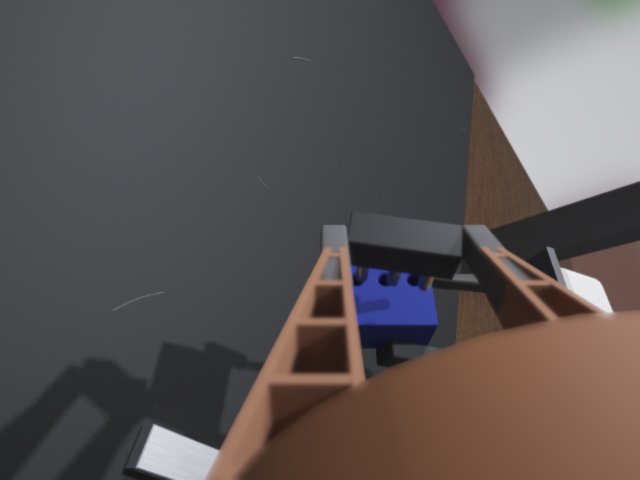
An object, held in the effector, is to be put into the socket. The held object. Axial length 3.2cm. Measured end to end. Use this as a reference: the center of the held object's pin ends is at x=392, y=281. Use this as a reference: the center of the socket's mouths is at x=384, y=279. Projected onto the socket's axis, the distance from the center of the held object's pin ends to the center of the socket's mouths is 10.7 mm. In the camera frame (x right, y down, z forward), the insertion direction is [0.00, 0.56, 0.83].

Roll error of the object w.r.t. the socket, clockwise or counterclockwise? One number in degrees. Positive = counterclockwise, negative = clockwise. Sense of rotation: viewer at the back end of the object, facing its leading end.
-9
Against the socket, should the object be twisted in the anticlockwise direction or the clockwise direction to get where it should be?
anticlockwise
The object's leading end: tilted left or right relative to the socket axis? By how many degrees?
0 degrees
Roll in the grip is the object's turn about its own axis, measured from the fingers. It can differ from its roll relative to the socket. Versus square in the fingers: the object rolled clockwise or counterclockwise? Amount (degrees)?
clockwise, 9 degrees
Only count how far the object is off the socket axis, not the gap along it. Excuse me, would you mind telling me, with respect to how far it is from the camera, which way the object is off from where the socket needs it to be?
Too near the camera
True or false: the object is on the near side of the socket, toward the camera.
True
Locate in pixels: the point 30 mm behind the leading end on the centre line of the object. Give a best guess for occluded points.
x=404, y=235
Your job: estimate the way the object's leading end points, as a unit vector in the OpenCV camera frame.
[0.00, 0.56, 0.83]
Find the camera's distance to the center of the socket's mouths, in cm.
18.4 cm
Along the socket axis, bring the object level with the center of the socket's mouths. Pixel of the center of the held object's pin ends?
x=389, y=294
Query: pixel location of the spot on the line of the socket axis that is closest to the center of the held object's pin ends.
x=387, y=266
